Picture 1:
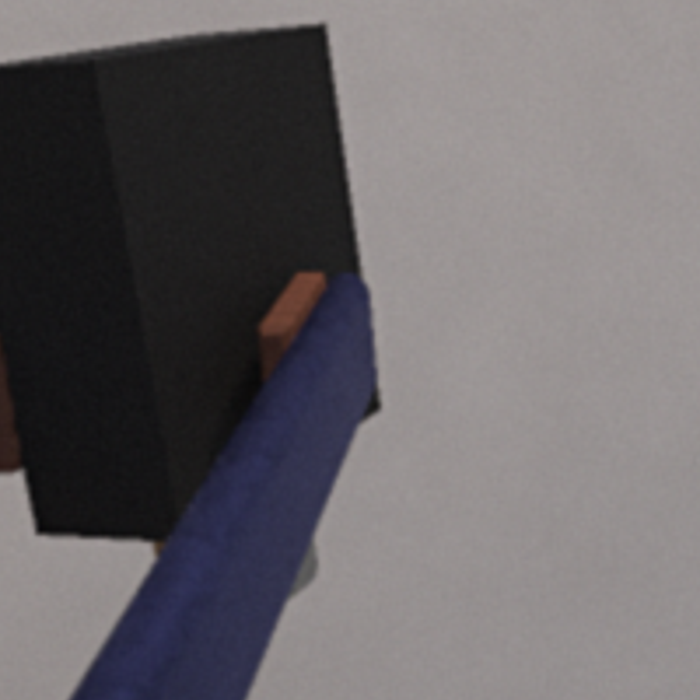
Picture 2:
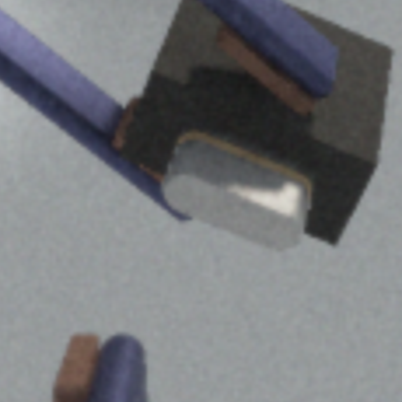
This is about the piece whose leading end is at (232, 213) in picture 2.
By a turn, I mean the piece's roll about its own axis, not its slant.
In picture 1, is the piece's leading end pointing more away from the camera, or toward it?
away
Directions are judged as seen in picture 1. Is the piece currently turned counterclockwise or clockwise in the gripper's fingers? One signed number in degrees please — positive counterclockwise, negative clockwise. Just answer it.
-20
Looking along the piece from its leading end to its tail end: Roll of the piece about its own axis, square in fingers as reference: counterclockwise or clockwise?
counterclockwise
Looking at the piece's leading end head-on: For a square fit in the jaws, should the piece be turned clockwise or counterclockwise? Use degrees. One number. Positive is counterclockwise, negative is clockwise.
-20
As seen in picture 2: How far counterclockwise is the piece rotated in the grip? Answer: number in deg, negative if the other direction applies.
20
